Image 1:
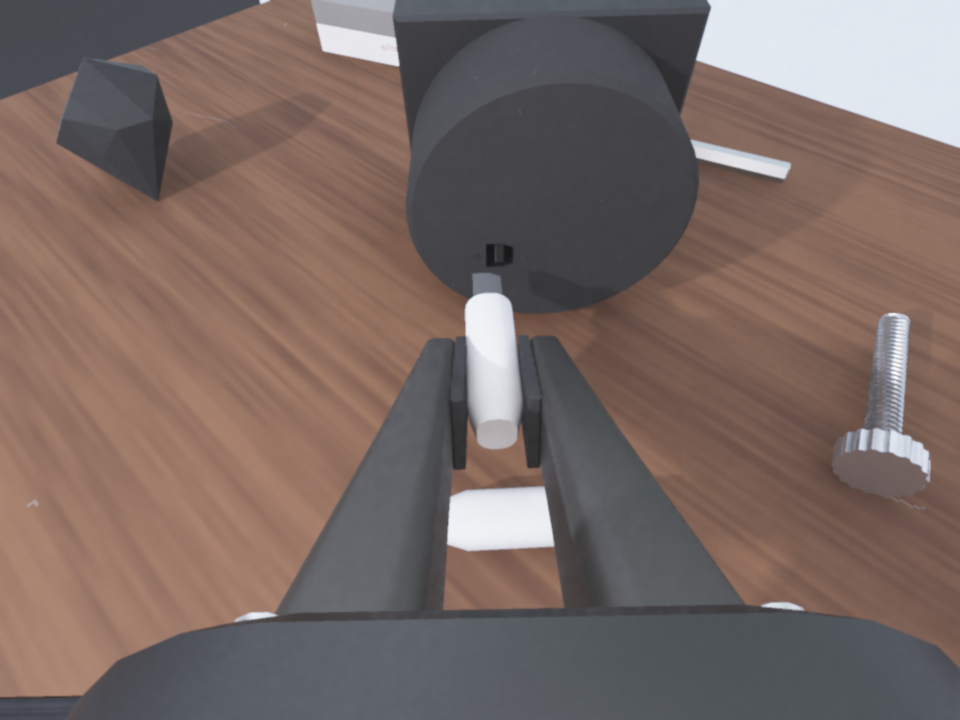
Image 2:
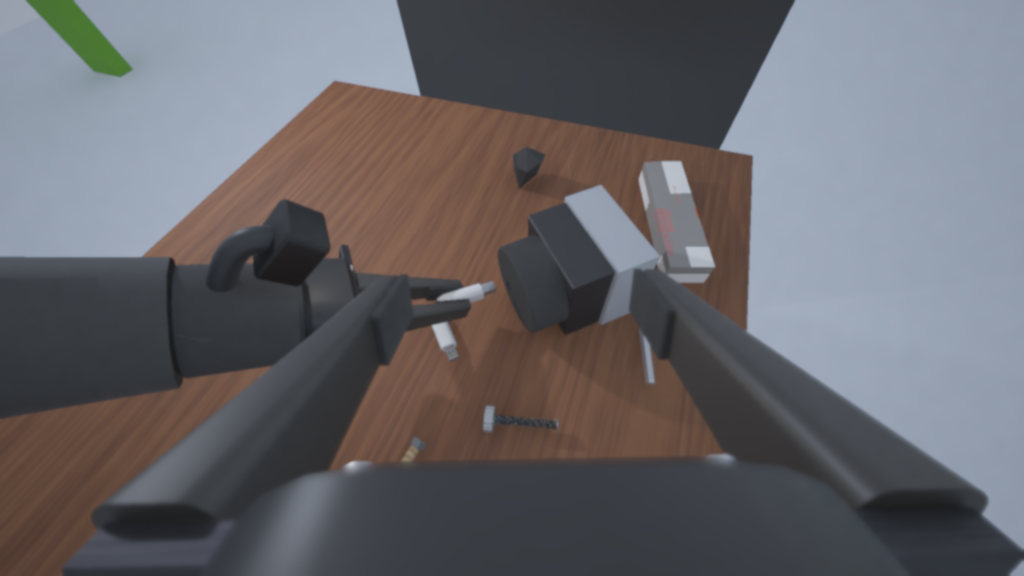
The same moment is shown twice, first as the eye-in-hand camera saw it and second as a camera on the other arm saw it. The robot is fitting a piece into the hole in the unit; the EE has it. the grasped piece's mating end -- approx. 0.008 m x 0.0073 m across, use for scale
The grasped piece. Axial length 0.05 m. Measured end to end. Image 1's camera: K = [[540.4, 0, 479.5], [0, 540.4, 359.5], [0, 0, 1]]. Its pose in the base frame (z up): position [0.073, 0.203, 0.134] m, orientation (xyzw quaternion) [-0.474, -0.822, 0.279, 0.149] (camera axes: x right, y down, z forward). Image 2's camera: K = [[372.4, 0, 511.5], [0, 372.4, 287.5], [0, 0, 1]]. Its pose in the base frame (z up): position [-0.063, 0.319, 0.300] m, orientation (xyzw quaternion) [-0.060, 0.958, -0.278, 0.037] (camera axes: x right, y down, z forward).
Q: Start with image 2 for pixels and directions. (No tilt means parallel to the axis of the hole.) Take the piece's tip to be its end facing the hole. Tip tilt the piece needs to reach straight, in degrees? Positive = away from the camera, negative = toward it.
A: -8°

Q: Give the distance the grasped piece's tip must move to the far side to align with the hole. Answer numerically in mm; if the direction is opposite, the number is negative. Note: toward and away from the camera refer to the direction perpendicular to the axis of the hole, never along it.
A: -2

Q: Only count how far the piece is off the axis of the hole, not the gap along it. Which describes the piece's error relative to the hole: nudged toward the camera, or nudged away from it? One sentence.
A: It's nudged away from the camera.

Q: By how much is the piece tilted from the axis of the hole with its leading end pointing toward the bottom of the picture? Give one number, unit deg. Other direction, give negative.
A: 3

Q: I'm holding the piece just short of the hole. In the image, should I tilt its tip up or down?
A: Up

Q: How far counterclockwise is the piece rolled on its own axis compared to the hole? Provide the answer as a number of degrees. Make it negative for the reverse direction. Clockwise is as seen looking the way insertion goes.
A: 0
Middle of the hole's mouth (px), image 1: (499, 255)
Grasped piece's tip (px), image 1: (486, 284)
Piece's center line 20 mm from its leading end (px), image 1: (490, 335)
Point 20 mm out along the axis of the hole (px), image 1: (502, 308)
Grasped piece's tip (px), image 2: (494, 287)
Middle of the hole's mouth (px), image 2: (508, 286)
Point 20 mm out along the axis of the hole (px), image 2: (487, 294)
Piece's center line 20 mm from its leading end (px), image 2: (472, 293)
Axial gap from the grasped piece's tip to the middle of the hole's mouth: 12 mm
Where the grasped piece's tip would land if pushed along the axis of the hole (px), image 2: (506, 282)
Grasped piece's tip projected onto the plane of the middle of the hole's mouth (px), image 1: (485, 254)

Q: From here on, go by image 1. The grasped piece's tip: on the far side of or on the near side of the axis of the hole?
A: Near side

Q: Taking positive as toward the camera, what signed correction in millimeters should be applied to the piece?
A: -1 mm
